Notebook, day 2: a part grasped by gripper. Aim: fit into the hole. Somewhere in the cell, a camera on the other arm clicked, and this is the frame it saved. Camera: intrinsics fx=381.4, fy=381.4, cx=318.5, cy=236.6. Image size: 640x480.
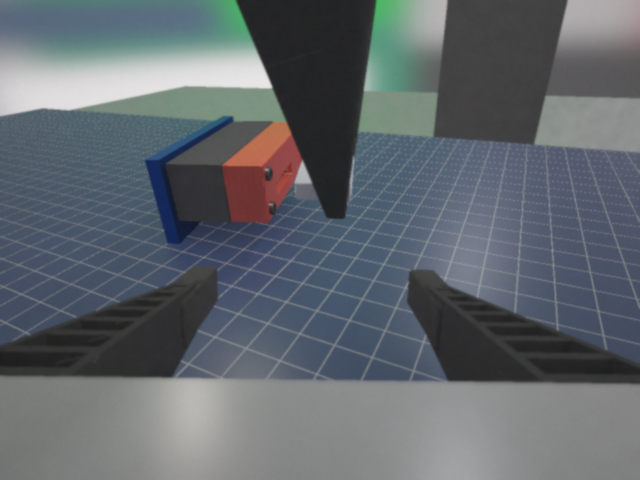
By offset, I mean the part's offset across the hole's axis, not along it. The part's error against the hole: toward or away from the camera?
Toward
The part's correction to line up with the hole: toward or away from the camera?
Away
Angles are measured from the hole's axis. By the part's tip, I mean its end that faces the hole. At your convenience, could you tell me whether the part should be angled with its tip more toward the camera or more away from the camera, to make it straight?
Away
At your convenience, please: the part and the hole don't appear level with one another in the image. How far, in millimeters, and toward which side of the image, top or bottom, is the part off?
Toward the top, 3 mm
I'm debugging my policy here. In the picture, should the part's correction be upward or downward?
Downward
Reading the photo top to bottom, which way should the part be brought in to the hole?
Toward the bottom
